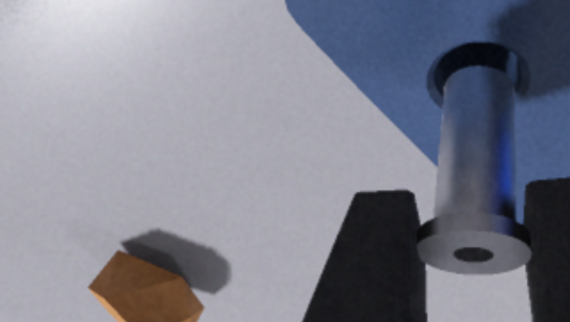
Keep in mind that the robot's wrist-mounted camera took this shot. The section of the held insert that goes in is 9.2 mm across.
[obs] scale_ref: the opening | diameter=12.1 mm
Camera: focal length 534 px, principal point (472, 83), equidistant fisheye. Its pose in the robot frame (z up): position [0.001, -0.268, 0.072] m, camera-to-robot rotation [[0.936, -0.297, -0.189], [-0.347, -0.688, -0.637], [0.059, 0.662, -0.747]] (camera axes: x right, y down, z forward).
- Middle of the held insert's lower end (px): (479, 89)
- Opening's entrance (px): (478, 81)
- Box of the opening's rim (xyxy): [433, 46, 523, 113]
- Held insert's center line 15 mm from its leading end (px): (475, 189)
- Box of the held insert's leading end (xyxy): [444, 66, 514, 111]
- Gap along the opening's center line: 2.0 mm
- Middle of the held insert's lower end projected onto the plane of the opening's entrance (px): (478, 79)
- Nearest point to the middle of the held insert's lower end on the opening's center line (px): (479, 92)

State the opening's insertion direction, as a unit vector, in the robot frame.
[0.00, 0.00, -1.00]

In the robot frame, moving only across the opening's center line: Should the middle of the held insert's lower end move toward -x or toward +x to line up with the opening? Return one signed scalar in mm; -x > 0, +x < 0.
0.1

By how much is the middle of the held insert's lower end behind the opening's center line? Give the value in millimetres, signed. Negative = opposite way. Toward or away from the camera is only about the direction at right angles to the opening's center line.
-0.4

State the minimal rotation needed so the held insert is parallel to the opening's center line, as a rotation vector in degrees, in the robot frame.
[-5, 8, 0]

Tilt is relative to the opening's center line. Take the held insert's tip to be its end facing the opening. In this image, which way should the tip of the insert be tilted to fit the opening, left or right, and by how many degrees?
Left, 6.0 degrees

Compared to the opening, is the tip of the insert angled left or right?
Right.

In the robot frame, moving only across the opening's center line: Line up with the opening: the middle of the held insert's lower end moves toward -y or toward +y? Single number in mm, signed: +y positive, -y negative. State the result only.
-0.4

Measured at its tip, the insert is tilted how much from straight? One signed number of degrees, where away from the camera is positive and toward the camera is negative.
-6.8°

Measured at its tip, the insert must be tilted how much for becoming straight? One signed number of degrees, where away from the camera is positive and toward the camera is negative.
+6.8°
